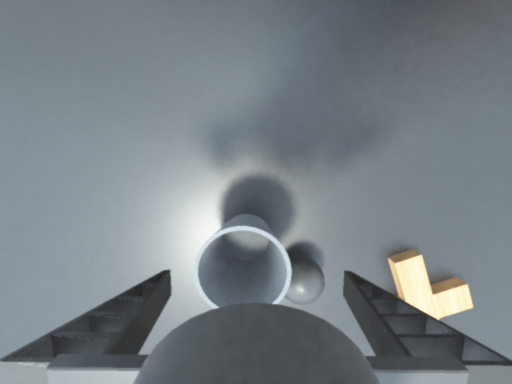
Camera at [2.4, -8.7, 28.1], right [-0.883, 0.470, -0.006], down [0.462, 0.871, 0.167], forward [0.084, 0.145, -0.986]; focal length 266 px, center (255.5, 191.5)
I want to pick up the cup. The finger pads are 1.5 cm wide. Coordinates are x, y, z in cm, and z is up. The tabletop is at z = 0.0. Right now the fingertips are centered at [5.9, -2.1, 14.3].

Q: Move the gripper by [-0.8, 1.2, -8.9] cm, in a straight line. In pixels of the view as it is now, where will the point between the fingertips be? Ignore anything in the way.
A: [272, 239]

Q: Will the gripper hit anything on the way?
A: Yes.
